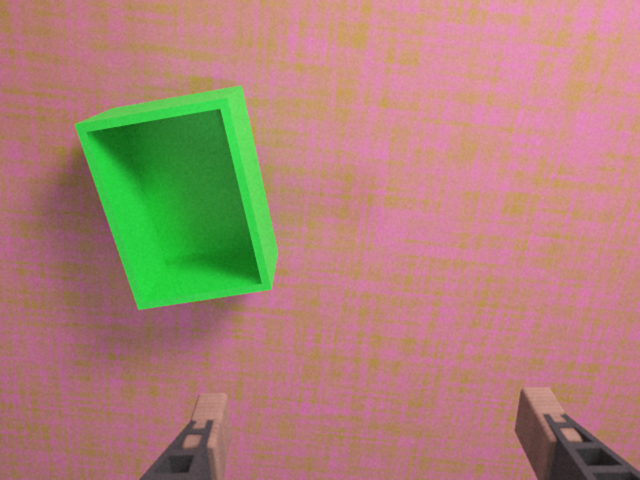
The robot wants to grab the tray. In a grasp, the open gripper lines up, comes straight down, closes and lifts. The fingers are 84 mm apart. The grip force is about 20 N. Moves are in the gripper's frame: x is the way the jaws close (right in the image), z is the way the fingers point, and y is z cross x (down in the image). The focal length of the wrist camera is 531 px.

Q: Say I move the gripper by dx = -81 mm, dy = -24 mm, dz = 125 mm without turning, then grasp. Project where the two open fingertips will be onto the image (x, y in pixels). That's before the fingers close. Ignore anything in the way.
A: [102, 206] and [271, 202]

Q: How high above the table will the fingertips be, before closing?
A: 29 mm

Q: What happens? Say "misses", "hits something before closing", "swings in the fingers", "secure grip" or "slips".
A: secure grip
